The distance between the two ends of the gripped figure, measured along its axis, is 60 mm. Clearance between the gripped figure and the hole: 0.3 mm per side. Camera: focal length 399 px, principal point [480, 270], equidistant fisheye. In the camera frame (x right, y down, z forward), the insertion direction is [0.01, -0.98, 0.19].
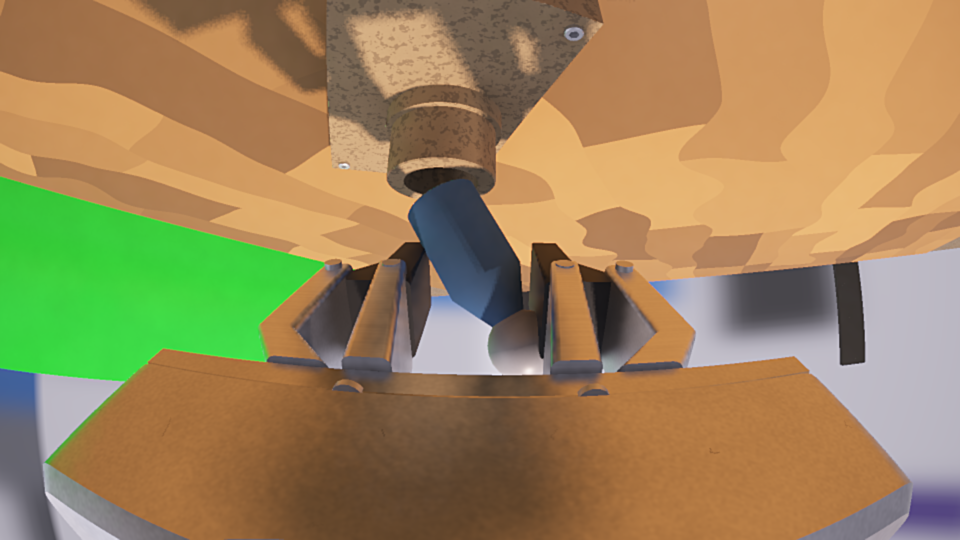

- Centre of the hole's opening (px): [440, 183]
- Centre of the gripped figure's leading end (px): [440, 201]
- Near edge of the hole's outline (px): [441, 167]
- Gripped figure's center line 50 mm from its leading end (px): [523, 345]
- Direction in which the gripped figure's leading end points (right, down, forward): [-0.49, -0.85, 0.20]
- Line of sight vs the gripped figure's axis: 67 degrees
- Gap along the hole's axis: 5.9 mm
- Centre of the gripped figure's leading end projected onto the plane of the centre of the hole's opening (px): [440, 183]
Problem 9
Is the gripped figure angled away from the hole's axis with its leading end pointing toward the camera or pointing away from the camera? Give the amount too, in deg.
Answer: Away, 6 degrees
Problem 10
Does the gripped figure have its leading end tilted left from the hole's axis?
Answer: Yes
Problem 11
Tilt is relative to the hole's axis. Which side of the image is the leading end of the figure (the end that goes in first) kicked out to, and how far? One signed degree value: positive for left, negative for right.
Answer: 29°
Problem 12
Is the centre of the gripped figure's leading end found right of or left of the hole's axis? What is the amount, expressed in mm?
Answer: 0.0 mm
